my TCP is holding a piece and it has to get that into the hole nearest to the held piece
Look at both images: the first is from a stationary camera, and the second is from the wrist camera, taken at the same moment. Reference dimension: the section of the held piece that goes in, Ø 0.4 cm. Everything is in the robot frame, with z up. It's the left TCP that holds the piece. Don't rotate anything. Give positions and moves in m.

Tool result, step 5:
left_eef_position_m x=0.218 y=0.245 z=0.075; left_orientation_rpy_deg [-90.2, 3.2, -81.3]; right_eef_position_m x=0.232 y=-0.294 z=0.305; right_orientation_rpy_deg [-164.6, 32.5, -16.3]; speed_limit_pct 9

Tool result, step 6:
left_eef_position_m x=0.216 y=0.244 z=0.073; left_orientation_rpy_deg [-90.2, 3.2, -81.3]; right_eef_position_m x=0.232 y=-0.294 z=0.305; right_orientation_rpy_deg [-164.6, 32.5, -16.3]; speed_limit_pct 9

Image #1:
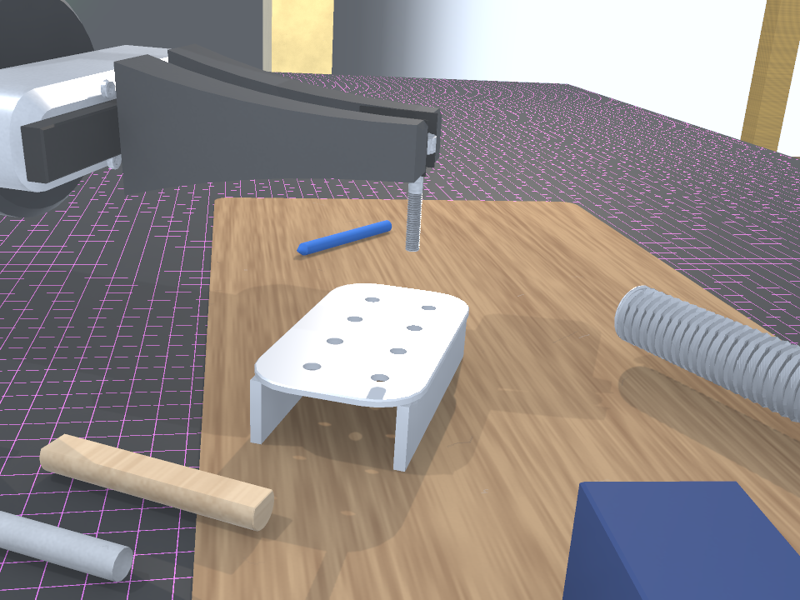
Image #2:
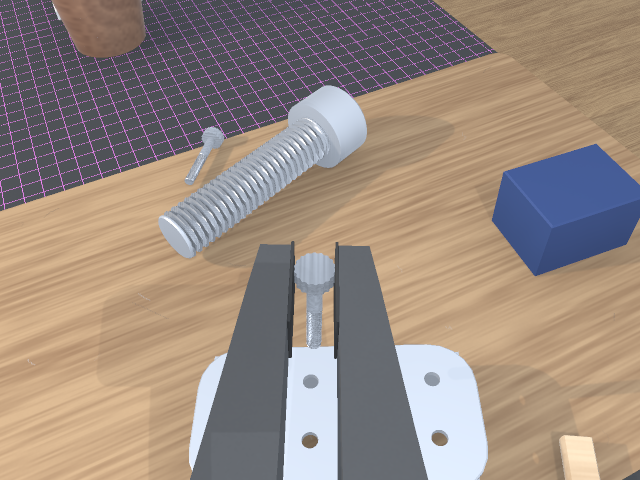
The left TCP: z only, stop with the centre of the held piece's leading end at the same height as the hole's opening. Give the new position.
x=0.216 y=0.244 z=0.049
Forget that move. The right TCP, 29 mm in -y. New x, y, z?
x=0.232 y=-0.323 z=0.305
